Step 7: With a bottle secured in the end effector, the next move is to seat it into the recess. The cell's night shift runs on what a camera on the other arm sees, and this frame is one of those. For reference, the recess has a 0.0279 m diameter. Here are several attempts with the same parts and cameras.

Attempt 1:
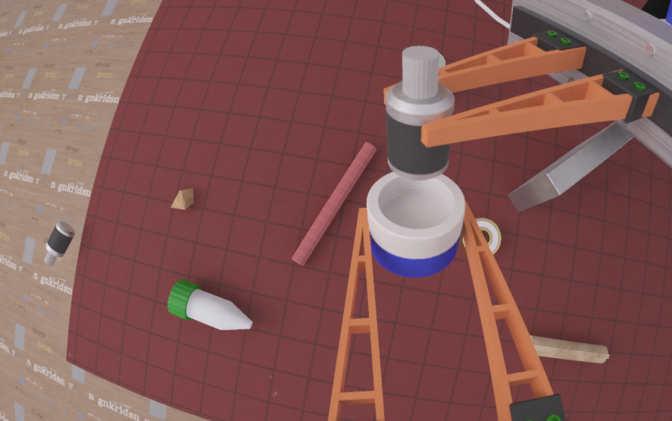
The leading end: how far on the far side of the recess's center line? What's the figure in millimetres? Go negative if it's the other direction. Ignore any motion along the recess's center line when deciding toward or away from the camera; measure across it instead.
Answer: 0

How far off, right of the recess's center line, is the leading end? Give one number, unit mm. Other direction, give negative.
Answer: 0
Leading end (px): [417, 164]
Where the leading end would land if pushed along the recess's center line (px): [416, 199]

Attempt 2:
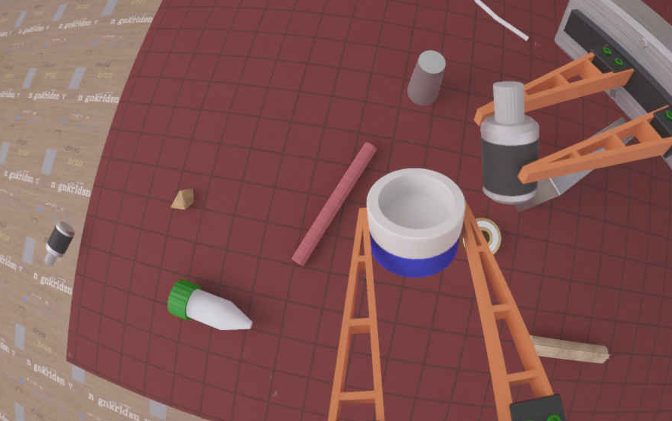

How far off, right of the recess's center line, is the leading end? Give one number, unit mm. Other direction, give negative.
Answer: 33
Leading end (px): [509, 193]
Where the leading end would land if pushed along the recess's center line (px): [508, 200]

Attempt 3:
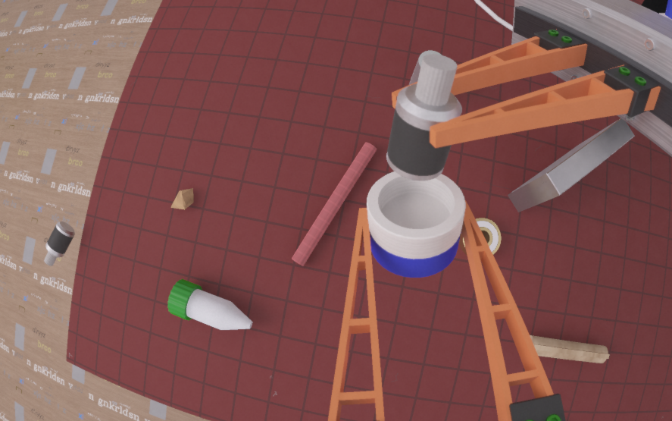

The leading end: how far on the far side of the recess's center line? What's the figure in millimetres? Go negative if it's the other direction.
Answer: 4

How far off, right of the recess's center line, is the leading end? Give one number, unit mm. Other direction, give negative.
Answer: -1
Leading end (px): [414, 164]
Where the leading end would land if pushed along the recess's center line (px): [413, 192]

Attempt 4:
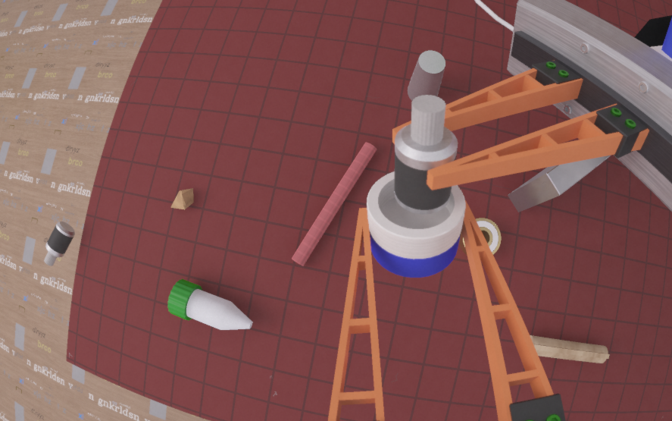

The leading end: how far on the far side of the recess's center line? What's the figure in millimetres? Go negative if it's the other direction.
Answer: 1

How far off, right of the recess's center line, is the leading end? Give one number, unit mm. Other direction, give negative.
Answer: 2
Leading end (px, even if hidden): [421, 197]
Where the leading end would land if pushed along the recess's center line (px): [421, 197]

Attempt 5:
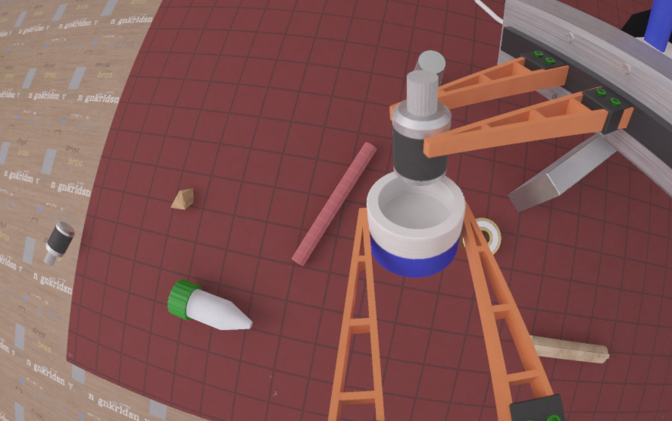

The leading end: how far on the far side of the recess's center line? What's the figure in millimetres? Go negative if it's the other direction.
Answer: 12

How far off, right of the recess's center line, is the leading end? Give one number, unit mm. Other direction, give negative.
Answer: 1
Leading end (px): [419, 171]
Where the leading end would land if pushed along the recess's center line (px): [419, 177]

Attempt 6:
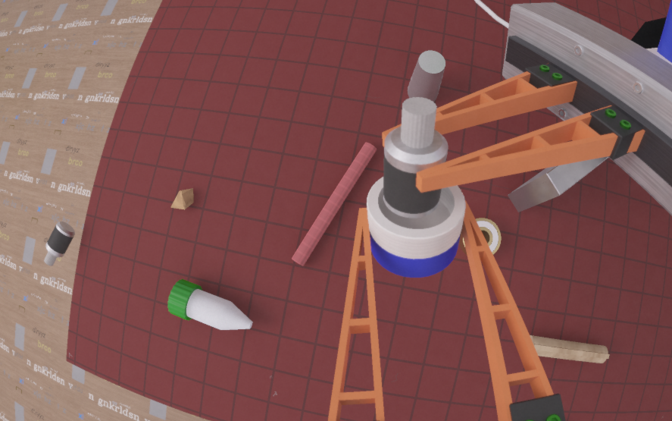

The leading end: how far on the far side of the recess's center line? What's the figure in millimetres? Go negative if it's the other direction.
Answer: -1

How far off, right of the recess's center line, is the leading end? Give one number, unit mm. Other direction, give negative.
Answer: -2
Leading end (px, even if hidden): [410, 200]
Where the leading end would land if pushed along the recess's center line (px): [410, 201]

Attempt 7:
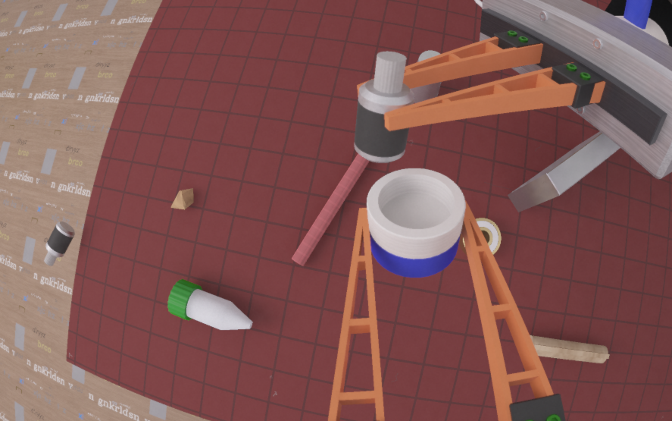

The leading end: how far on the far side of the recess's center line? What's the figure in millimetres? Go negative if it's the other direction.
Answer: 22

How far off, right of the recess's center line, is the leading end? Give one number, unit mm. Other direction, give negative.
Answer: -14
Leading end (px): [379, 151]
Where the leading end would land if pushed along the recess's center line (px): [379, 161]

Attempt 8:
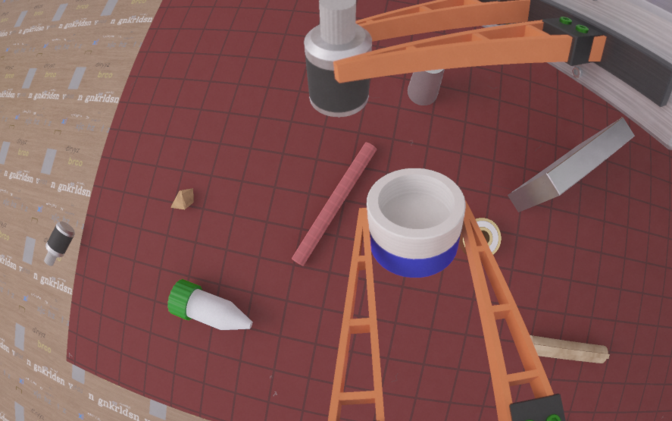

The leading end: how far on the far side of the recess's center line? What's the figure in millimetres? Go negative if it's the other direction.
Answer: 19

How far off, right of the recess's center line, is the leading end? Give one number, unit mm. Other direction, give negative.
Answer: -25
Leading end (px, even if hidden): [339, 99]
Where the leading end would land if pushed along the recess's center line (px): [347, 169]
